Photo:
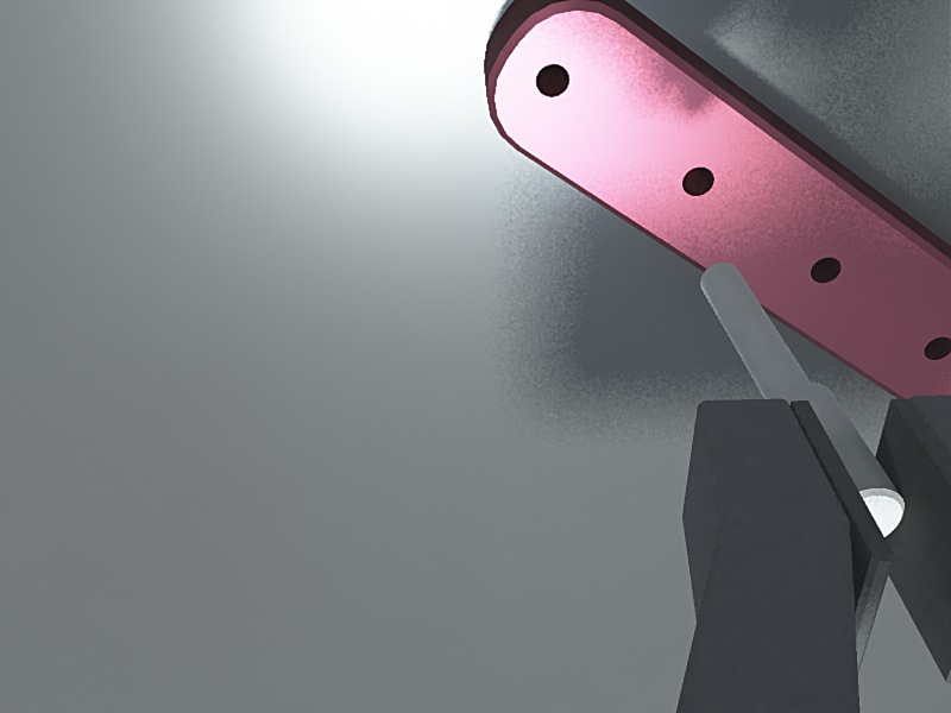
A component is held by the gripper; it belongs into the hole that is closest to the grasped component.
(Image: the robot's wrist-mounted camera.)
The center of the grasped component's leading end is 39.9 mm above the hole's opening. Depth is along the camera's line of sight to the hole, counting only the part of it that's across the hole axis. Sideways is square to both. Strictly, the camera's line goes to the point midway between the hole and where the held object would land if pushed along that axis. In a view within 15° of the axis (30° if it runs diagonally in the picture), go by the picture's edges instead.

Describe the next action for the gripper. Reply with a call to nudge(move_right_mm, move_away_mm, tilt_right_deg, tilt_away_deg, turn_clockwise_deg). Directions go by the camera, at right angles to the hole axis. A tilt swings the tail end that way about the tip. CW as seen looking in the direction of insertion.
nudge(3.1, 7.5, -4, -2, 0)
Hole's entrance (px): (698, 181)
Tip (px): (719, 279)
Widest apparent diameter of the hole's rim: 33 px
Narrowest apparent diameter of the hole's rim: 28 px
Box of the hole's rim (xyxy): [682, 166, 714, 196]
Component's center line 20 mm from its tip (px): (774, 369)
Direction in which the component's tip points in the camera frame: [-0.10, -0.58, 0.81]
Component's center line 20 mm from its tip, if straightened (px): (760, 370)
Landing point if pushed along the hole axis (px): (663, 154)
